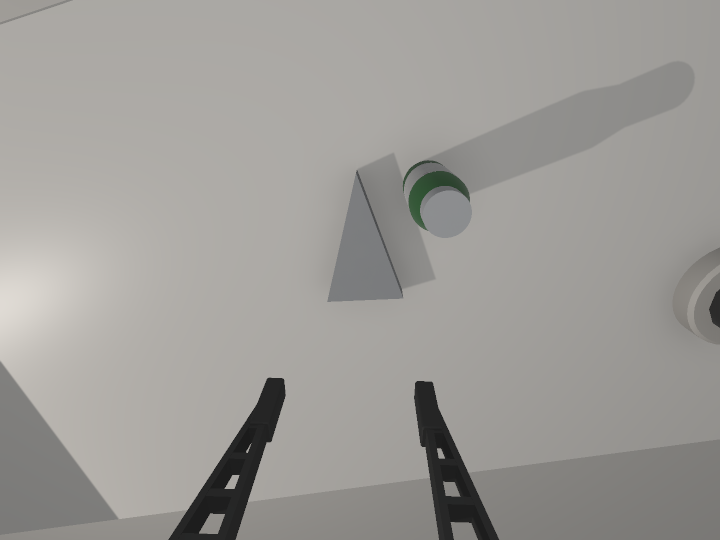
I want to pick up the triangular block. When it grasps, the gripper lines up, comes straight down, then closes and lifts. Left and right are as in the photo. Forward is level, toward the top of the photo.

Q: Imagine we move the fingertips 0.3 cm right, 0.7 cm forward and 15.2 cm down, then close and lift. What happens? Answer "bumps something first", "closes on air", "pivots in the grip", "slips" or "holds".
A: holds

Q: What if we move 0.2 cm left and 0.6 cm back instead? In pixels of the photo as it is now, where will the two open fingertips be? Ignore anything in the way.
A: (282, 397) and (410, 400)

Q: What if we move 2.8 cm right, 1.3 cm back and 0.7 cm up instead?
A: (342, 420) and (474, 423)

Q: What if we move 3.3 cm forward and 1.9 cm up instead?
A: (267, 354) and (424, 357)

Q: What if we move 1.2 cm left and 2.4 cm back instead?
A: (266, 423) and (388, 427)
